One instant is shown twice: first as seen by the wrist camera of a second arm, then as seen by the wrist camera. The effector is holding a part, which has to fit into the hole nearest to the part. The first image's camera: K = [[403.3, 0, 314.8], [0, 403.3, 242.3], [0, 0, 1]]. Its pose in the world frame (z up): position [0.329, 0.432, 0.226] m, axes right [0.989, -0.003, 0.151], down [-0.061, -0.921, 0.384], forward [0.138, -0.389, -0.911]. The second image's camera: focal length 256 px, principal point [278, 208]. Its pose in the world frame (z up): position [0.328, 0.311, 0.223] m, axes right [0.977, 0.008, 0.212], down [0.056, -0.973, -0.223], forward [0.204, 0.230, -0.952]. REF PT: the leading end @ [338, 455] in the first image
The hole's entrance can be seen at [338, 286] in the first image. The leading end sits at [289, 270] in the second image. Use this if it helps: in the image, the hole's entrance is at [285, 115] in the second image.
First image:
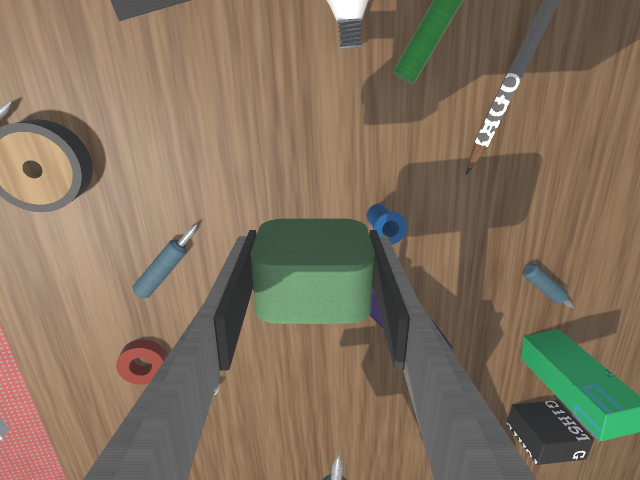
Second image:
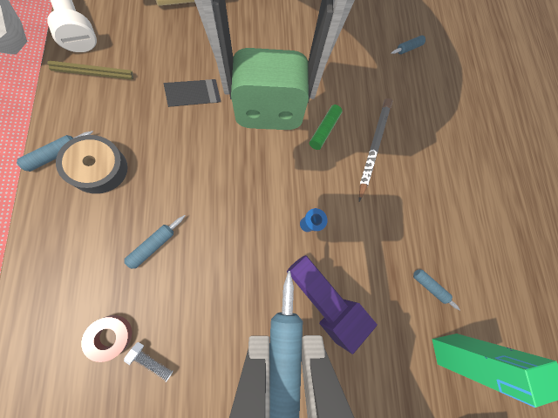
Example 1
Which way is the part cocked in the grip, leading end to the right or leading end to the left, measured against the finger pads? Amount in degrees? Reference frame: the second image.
Right, 3°
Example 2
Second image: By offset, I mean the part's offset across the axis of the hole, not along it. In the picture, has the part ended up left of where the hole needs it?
No
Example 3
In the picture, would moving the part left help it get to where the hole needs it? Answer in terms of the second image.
Yes
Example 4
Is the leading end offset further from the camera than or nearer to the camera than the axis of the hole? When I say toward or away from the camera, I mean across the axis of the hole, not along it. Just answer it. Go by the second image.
Nearer
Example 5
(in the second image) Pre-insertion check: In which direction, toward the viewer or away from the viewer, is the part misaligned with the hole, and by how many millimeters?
Toward the viewer, 2.3 mm
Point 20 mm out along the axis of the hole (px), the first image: [336, 343]
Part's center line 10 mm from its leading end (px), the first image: [336, 474]
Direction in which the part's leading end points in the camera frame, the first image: [0.05, -0.91, -0.40]
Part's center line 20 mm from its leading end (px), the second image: [286, 328]
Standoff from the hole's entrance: 65.5 mm
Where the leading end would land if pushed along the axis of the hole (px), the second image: [289, 112]
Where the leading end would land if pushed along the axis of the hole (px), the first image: [344, 290]
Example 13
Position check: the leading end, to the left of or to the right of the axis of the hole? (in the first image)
Right
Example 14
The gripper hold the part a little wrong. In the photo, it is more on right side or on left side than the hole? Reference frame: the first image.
Right side
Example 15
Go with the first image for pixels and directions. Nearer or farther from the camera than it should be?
nearer
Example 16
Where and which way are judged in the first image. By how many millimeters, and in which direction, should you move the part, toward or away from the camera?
2.3 mm away from the camera
